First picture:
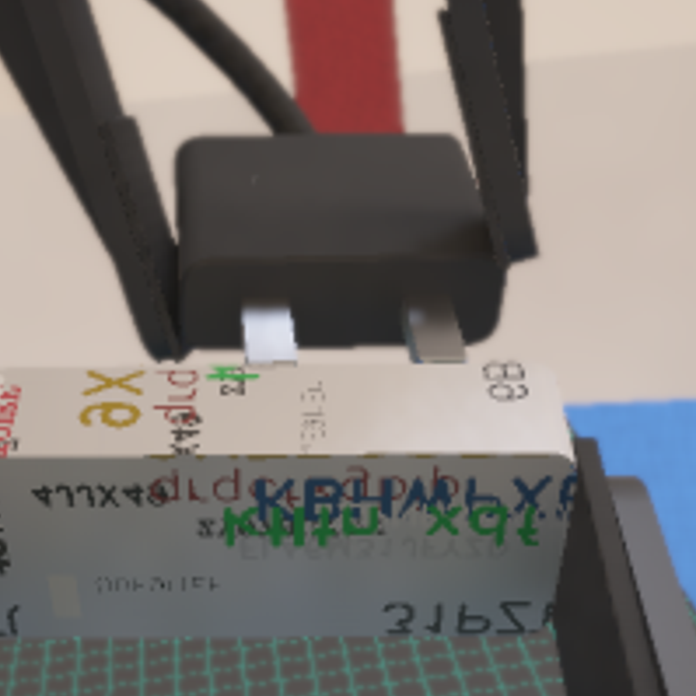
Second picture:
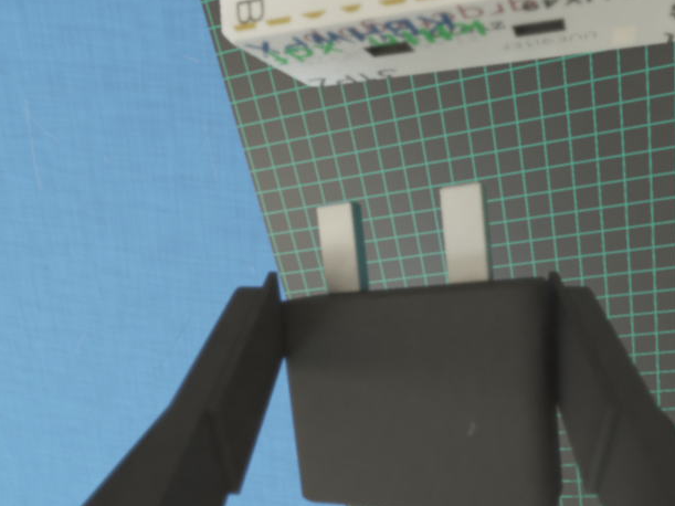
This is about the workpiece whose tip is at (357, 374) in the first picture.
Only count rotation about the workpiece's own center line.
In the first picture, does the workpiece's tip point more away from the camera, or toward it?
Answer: toward

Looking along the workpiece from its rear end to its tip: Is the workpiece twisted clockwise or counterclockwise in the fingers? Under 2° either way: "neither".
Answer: counterclockwise

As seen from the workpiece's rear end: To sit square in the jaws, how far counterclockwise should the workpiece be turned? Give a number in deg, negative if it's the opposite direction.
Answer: -21

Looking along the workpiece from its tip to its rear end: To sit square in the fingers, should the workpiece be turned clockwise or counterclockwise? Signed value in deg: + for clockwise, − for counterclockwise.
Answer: -21

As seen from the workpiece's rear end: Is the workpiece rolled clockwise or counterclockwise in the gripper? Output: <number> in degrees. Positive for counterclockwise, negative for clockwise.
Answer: 21
